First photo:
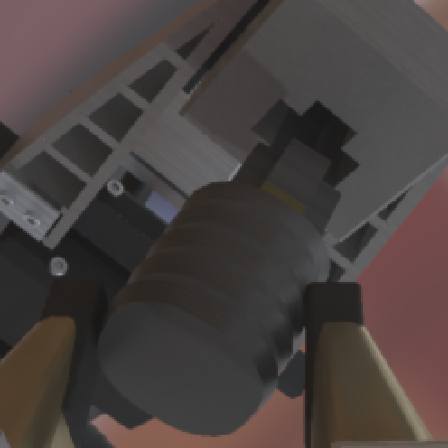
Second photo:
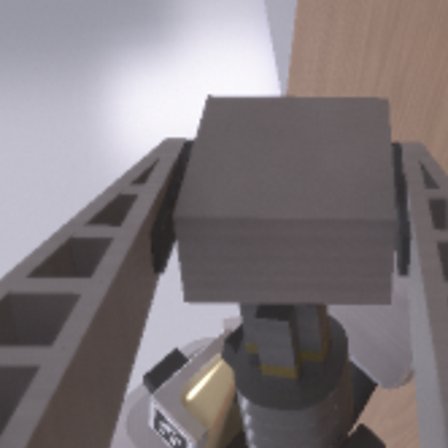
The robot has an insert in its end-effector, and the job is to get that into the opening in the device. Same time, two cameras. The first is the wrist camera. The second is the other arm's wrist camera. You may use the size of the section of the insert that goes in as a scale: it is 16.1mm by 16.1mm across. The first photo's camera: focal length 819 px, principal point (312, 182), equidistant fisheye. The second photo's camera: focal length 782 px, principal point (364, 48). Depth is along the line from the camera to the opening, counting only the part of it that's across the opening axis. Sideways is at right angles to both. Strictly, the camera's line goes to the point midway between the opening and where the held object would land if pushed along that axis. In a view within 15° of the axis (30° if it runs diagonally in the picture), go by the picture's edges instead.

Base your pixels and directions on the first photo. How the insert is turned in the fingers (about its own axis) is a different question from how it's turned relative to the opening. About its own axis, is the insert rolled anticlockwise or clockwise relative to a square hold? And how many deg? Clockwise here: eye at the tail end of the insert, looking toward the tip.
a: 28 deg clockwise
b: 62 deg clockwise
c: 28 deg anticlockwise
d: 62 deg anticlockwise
a
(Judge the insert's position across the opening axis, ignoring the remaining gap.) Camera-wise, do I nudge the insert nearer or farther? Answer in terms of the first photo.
nearer
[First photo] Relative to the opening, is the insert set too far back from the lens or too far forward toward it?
Too far back from the lens, 2.7 mm.
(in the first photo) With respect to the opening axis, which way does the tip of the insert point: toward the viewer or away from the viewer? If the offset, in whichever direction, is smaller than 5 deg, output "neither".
neither
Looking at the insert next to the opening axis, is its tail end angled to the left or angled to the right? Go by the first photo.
left
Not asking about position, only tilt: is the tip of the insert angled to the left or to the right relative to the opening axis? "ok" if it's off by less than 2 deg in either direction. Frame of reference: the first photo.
right
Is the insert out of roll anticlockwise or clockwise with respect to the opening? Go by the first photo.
anticlockwise
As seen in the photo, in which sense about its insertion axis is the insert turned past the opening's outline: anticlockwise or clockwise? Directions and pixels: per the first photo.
anticlockwise
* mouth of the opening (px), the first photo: (305, 146)
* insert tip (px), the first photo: (291, 180)
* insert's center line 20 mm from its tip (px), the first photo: (247, 253)
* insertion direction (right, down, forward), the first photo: [0.25, -0.58, 0.77]
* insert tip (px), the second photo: (281, 288)
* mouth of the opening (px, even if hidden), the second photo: (287, 256)
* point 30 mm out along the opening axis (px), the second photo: (290, 355)
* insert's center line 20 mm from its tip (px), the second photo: (291, 353)
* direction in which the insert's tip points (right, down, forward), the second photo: [-0.04, -0.85, -0.52]
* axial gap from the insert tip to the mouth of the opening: 6.3 mm
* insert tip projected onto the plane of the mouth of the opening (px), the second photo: (280, 266)
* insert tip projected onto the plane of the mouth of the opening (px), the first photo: (301, 159)
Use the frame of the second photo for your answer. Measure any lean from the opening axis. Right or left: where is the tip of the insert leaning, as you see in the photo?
left
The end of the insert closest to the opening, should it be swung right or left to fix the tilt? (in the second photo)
It should be swung right.
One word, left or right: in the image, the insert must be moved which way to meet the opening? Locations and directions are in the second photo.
right
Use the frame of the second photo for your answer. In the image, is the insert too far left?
Yes
